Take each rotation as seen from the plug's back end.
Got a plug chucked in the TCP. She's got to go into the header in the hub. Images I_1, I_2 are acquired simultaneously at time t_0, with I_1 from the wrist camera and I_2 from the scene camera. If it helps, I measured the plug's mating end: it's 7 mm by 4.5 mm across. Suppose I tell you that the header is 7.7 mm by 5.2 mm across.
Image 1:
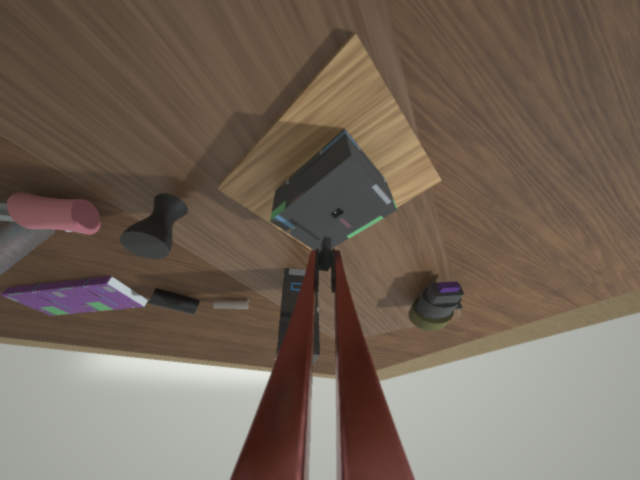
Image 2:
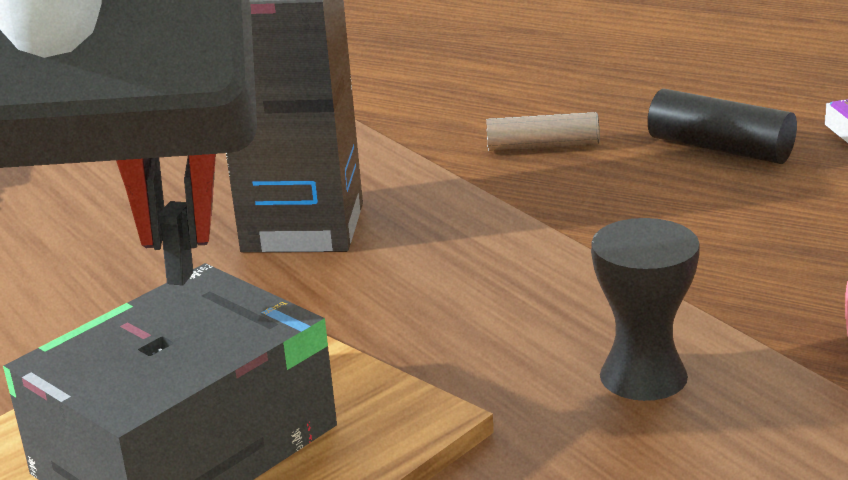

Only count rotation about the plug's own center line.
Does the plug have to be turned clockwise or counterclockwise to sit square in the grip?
counterclockwise
